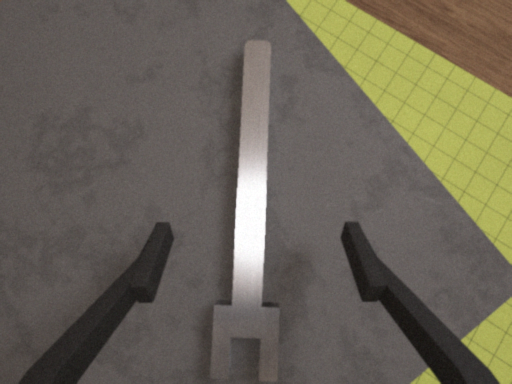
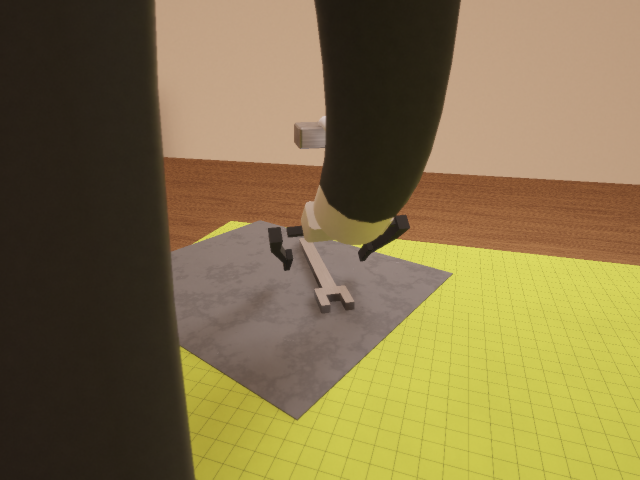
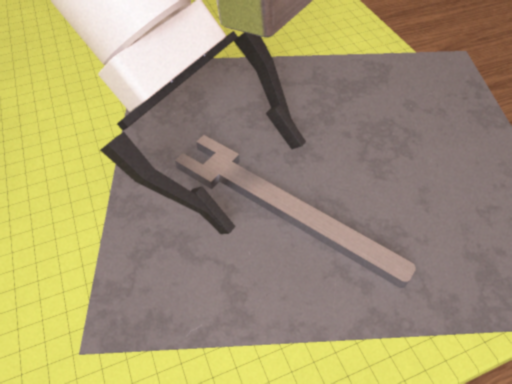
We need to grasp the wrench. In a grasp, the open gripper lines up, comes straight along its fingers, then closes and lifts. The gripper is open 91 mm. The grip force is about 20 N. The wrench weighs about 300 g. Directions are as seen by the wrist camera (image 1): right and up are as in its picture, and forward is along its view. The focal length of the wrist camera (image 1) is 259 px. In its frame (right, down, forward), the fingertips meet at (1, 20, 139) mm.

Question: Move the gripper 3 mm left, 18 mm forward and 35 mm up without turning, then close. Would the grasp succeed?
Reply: Yes

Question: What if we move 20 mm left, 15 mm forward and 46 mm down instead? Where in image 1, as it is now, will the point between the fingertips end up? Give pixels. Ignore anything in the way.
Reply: (223, 303)

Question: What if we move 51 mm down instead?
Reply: (257, 325)
